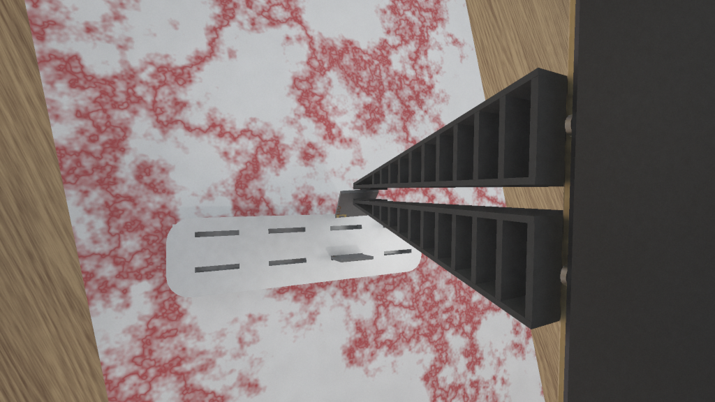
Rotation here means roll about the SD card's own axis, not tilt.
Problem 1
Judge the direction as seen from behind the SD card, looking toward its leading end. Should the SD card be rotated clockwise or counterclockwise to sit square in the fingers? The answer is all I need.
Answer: clockwise
